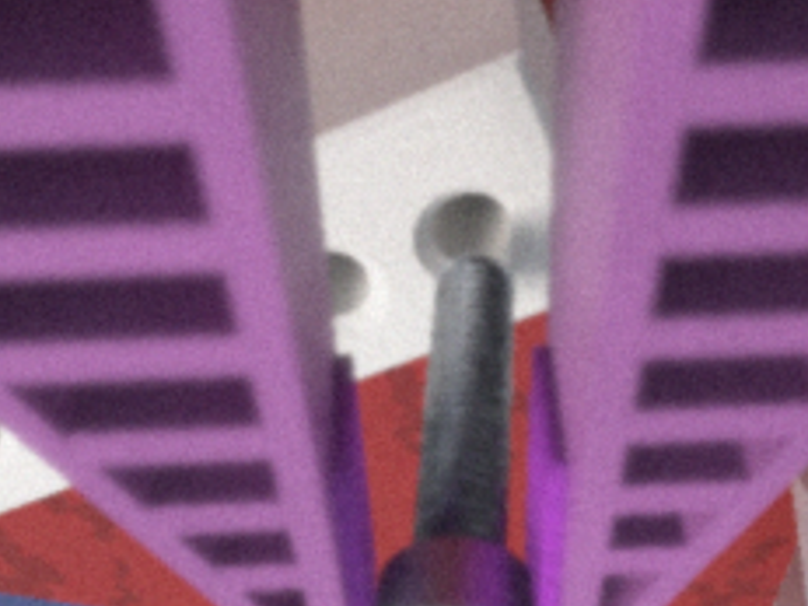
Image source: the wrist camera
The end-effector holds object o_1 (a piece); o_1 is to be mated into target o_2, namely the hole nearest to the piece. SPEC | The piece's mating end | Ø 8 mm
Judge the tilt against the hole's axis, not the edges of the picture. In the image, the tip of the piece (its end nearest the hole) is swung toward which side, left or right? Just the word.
right
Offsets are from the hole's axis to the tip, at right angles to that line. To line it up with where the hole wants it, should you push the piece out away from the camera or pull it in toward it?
Pull in
